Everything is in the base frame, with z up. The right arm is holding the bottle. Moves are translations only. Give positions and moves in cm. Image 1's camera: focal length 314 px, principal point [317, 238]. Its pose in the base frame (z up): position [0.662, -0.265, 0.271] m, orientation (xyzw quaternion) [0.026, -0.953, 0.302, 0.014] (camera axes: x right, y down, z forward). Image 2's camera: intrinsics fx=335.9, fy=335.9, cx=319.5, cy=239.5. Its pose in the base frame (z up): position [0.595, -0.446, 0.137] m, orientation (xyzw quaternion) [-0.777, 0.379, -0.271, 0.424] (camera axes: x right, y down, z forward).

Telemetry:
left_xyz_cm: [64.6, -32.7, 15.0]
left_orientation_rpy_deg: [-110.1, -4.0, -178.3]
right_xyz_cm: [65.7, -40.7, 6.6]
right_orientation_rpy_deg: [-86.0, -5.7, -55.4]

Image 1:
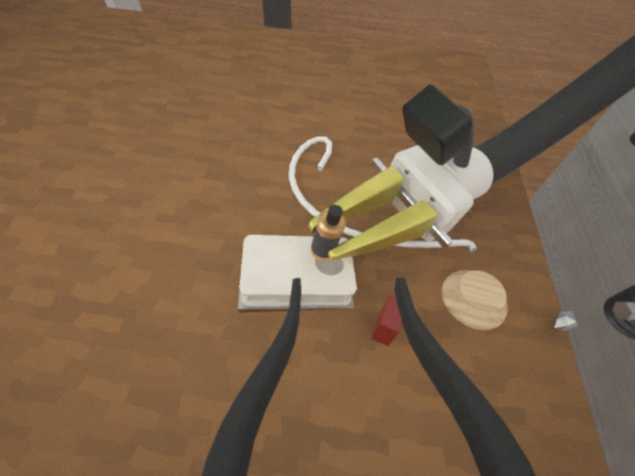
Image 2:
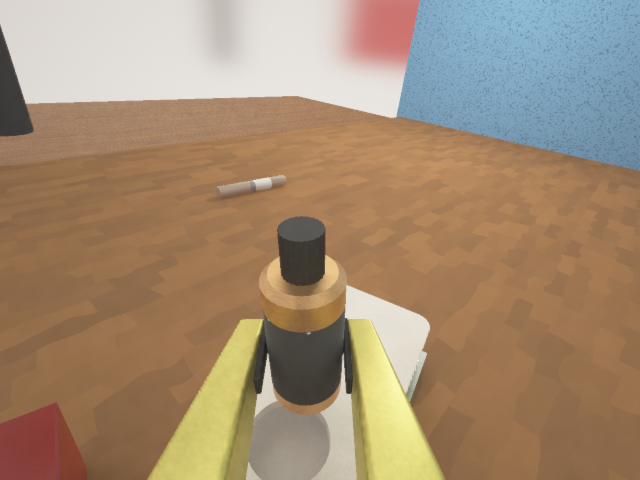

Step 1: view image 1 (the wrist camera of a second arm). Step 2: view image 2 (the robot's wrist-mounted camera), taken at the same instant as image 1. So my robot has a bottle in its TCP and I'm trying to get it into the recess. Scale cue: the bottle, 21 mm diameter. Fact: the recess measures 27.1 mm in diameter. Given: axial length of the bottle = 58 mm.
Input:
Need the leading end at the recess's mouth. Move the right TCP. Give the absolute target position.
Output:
[64.9, -40.7, 4.8]
